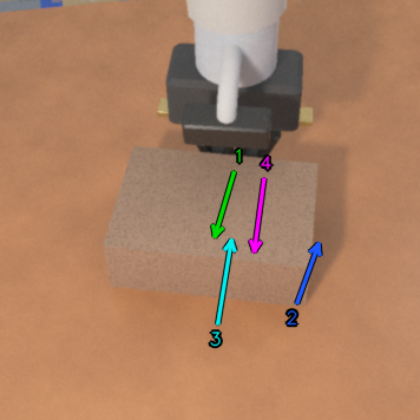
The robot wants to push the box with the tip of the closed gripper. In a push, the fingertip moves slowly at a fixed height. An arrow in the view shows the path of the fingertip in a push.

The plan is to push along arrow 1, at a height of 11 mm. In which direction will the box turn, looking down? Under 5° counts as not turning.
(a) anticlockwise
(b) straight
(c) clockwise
b
